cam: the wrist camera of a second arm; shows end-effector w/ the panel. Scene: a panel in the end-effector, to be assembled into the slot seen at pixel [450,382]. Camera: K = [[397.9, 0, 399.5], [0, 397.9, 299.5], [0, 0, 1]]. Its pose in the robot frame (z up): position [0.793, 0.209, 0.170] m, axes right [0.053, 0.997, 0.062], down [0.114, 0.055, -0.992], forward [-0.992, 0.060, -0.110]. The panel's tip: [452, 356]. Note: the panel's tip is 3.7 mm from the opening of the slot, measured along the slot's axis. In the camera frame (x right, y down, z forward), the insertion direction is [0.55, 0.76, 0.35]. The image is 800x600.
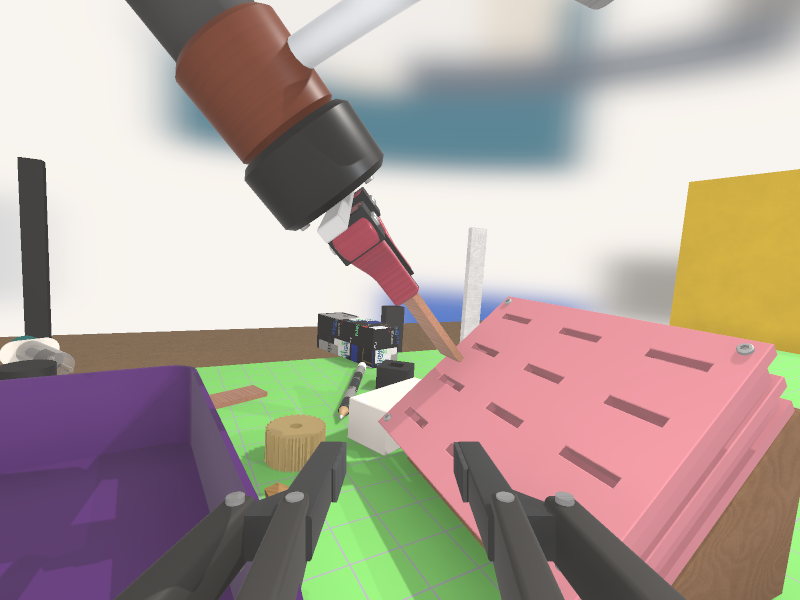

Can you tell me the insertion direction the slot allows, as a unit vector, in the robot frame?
[-0.23, 0.61, -0.76]
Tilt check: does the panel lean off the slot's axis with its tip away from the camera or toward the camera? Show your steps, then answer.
Tip at [452, 356]
30 mm back along its center line: [424, 317]
If it were straight, that would be at [424, 318]
The difference has a component of 1.0 px away from the camera
At about 0.74 px/mm, that's 1.0 / 0.74 = 1.4 mm
Its tail end leans asin(1.4 / 30) = 3° that way, so its tip points toward the camera
So: toward
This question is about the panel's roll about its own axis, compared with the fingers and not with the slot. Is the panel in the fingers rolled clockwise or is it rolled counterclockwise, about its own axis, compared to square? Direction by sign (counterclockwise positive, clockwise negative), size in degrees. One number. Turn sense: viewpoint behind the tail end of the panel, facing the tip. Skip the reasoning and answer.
23
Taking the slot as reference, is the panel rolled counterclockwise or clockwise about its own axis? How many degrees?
0°
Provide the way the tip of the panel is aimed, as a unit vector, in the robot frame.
[-0.19, 0.62, -0.76]
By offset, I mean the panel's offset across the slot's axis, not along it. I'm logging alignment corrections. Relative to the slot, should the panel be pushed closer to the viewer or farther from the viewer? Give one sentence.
It should be pushed closer to the viewer.
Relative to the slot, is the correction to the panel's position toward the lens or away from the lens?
Toward the lens
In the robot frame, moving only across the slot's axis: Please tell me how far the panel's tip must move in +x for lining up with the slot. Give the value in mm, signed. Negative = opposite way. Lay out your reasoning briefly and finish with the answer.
Move right ≈ -9.4 mm, along [-0.02, 0.77, 0.63]
Move away from the camera ≈ -15.4 mm, along [-0.97, -0.16, 0.17]
x: -9.4 × -0.02 + -15.4 × -0.97 = 15.1 mm
So: 15.1
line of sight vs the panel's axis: 61°
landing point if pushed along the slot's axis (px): [455, 360]
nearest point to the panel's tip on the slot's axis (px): [447, 377]
